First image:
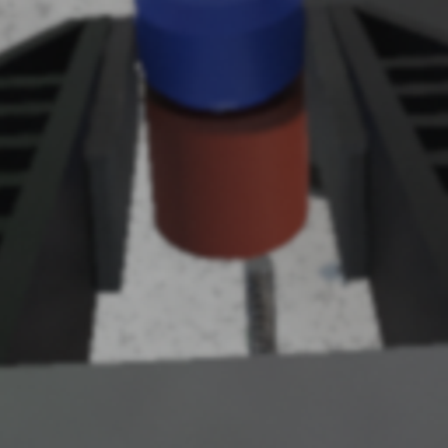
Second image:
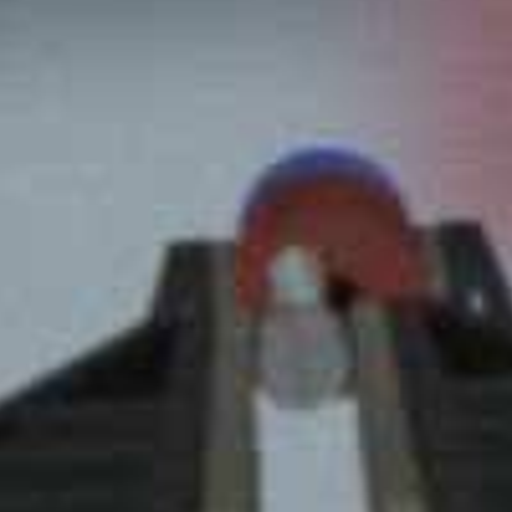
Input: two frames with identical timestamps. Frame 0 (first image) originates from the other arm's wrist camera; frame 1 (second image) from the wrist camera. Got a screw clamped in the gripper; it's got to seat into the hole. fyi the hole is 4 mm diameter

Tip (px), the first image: (258, 261)
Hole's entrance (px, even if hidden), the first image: (230, 215)
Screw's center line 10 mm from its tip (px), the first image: (262, 343)
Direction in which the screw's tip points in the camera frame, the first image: [-0.05, -0.88, -0.47]
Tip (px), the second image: (297, 267)
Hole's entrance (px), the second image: (333, 306)
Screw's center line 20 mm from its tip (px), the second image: (302, 355)
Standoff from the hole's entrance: 9.6 mm
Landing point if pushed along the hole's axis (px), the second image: (295, 233)
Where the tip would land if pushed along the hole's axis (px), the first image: (254, 178)

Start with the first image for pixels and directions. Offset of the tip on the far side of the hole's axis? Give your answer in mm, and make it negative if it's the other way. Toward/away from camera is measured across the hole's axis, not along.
5.4

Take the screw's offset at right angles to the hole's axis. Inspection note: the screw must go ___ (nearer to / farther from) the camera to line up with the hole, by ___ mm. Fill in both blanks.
Nearer to, 5.4 mm

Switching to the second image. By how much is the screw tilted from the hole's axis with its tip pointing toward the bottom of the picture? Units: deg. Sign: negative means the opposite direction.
0
